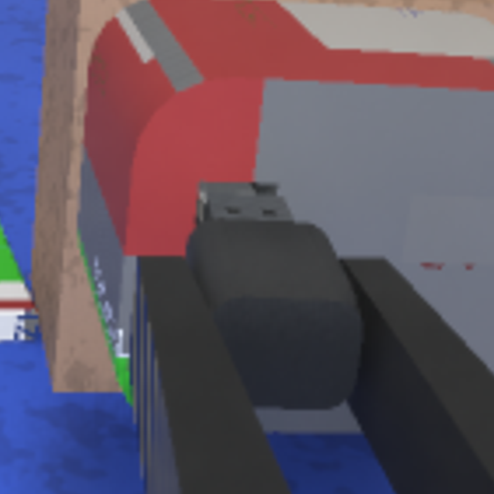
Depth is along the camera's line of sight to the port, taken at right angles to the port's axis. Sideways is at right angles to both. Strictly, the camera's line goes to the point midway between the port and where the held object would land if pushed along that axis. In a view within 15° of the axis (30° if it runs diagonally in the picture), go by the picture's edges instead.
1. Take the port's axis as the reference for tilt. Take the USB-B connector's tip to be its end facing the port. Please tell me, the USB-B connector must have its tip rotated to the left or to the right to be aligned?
To the left.
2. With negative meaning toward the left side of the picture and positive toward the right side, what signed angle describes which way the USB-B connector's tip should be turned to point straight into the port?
-4°
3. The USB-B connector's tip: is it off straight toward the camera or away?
Away, by 5°.
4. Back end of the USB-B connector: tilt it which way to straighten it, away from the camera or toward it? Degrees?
Away from the camera, 5°
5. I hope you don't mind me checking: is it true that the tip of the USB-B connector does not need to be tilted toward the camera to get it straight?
No
